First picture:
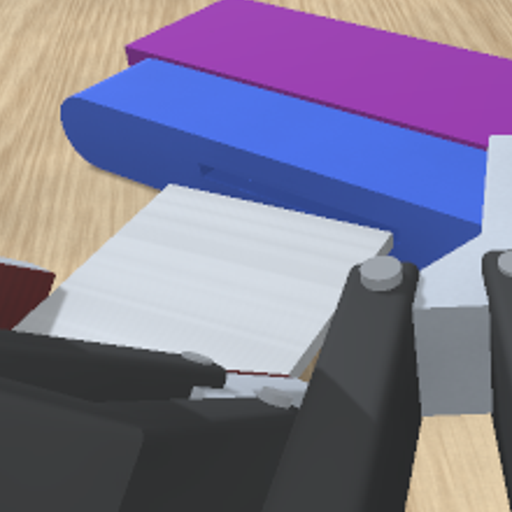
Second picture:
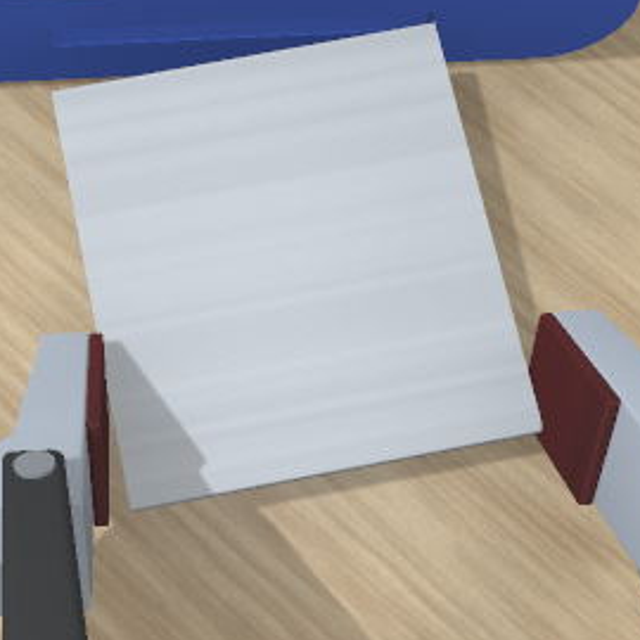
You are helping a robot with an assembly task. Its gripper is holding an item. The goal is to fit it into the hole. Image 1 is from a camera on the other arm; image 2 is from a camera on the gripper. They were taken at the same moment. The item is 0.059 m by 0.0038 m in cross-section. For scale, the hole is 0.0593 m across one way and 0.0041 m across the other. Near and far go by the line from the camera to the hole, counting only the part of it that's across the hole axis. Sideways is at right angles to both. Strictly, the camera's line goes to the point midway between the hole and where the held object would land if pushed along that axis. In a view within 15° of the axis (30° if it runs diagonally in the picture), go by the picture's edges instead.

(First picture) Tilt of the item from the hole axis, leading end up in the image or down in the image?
Up
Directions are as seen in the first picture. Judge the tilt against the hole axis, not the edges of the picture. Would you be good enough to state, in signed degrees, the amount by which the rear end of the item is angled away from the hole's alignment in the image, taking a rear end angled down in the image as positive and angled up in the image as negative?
+9°
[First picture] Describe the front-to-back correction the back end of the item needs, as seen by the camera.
Leaning away from the camera
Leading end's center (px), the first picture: (277, 213)
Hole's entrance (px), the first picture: (294, 201)
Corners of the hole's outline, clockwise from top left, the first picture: (198, 162), (398, 229), (399, 244), (201, 177)
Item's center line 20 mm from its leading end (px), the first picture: (230, 266)
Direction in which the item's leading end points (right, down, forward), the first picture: [0.38, -0.59, 0.72]
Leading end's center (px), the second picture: (242, 62)
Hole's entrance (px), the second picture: (240, 29)
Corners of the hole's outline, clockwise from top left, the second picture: (46, 30), (436, 12), (428, 29), (49, 46)
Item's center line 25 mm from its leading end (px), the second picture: (277, 215)
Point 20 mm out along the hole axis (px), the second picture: (249, 146)
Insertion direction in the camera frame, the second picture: [-0.04, -0.97, 0.24]
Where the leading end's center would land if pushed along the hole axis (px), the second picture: (240, 29)
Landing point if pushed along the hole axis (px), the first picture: (294, 201)
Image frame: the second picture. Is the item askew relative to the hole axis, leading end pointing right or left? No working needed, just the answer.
Left
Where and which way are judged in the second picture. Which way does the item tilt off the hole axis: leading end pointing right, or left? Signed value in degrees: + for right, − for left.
-8
